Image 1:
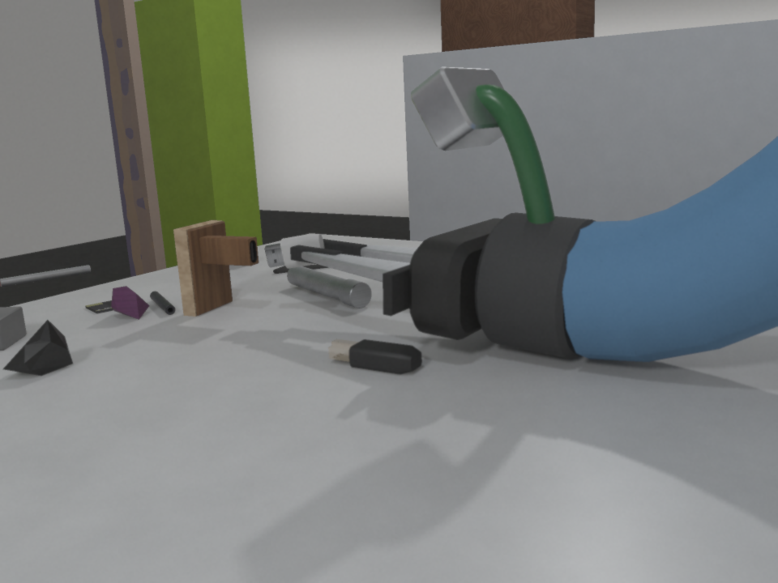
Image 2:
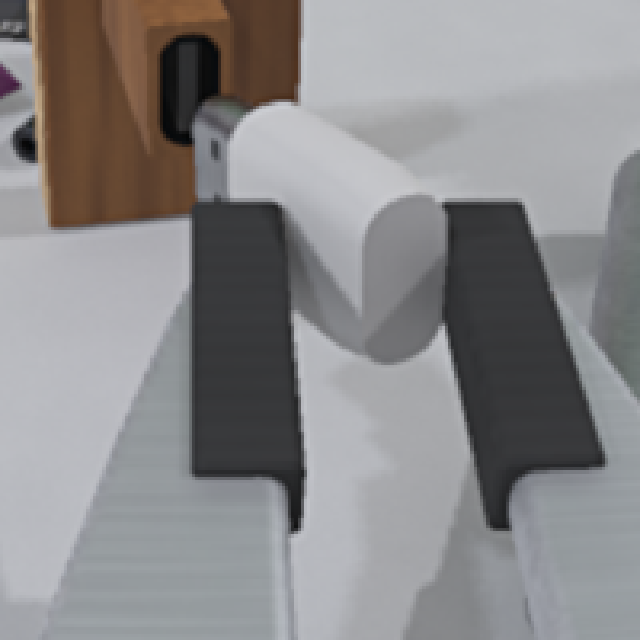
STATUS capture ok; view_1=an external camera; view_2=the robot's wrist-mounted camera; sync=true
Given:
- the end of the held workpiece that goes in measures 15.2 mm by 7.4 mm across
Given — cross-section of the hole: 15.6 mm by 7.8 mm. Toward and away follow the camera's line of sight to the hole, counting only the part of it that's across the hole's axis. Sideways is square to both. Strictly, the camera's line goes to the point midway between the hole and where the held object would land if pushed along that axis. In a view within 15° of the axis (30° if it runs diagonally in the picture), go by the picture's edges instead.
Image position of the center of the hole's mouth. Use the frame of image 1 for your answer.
(253, 251)

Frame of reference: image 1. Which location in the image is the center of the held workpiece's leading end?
(268, 256)

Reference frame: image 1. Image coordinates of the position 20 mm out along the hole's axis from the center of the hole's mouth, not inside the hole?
(278, 252)

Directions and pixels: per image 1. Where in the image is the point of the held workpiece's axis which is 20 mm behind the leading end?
(296, 251)

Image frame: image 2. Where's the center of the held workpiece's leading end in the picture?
(222, 155)

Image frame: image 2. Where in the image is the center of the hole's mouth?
(189, 90)

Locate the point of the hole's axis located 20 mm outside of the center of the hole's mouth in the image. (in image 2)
(225, 172)

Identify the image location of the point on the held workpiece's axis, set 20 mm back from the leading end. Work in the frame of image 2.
(308, 214)

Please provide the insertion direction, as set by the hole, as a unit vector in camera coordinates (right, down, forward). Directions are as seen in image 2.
[-0.20, -0.50, 0.85]

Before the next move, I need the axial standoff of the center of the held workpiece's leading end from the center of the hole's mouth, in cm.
1.0

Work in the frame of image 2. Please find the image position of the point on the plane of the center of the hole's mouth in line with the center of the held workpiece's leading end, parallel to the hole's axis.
(205, 115)

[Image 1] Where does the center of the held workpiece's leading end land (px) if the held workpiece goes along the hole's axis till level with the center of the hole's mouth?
(255, 256)

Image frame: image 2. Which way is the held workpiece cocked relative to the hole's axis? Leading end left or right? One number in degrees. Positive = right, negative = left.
-16.7

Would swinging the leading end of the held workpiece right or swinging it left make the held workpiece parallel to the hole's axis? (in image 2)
Right

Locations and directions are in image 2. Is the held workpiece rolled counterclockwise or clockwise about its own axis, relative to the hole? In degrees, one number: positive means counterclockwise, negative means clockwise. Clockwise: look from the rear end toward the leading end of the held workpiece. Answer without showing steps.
0.0

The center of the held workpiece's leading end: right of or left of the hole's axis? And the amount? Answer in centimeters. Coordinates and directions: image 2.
0.1 cm right

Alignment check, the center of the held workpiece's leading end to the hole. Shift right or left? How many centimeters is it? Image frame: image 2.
0.1 cm left

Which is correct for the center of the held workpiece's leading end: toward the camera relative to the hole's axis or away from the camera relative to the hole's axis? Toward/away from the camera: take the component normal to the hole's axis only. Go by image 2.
Away

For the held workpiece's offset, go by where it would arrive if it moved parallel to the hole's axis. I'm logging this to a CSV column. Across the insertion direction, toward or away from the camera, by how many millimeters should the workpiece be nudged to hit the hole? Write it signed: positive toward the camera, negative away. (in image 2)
4

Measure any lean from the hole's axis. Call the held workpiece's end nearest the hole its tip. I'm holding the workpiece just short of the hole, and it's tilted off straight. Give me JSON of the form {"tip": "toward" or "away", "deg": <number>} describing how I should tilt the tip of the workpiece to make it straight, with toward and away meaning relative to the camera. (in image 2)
{"tip": "toward", "deg": 3.0}
